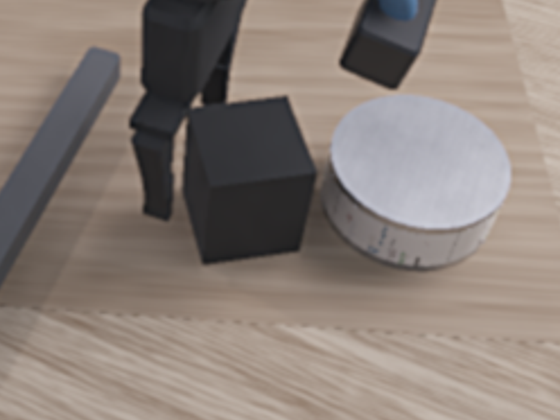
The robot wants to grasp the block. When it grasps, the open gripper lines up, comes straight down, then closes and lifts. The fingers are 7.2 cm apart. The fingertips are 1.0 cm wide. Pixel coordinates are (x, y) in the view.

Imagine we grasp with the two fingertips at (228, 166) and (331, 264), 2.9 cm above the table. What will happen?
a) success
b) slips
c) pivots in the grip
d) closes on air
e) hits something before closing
e
